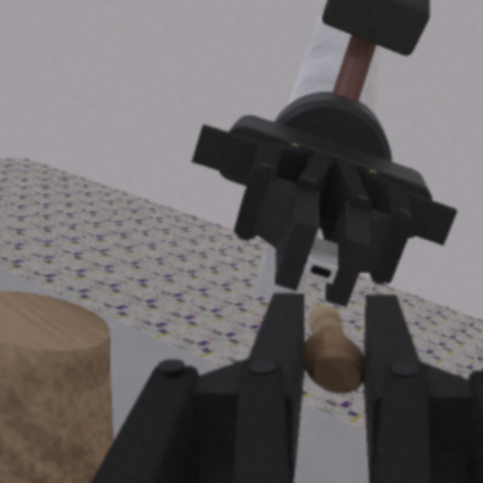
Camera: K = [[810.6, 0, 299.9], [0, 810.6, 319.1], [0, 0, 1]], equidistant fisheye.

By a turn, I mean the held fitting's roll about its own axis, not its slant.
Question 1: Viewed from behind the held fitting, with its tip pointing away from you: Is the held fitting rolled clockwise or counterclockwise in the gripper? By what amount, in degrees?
clockwise, 26 degrees

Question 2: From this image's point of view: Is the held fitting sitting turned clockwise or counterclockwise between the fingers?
clockwise
